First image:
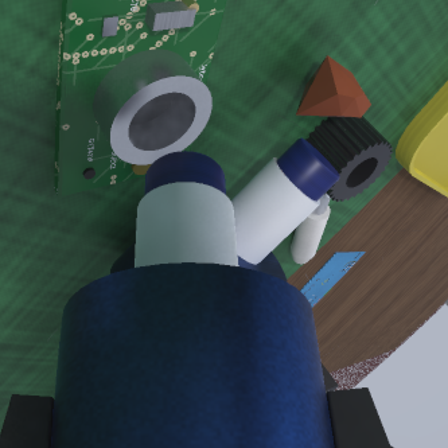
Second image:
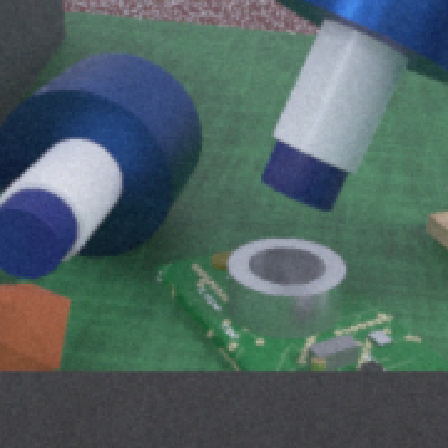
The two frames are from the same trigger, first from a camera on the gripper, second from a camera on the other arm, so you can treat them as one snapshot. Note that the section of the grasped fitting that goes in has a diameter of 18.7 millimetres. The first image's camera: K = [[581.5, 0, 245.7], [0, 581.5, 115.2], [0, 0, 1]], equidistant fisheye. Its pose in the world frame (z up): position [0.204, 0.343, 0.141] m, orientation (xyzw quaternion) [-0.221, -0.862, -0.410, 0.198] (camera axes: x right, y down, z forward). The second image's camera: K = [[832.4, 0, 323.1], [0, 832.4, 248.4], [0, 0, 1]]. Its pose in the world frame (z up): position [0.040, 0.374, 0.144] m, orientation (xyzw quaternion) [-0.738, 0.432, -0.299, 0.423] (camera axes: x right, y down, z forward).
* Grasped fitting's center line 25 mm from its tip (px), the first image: (186, 267)
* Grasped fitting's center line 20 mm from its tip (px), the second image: (330, 118)
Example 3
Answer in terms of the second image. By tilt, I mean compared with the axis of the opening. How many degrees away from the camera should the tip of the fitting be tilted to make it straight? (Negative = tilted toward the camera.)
18.1°
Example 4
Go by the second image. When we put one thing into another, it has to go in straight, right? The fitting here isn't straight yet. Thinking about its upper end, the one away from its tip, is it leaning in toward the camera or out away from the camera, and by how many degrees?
Out away from the camera, 18.1 degrees.
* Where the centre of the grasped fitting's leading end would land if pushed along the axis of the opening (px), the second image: (291, 260)
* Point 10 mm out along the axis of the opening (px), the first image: (180, 148)
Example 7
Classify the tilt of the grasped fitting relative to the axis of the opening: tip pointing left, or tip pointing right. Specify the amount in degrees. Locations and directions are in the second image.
20.7° left
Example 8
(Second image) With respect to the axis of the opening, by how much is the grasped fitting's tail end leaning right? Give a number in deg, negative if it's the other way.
20.7
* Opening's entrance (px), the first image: (162, 122)
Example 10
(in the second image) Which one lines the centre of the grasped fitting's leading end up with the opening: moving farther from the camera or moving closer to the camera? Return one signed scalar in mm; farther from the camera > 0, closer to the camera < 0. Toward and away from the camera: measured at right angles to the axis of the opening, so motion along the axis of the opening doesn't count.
-2.9
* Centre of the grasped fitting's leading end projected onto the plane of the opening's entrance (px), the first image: (153, 130)
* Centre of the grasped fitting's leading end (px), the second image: (295, 196)
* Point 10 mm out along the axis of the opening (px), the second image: (289, 228)
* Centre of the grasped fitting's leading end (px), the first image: (185, 177)
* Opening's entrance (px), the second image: (287, 265)
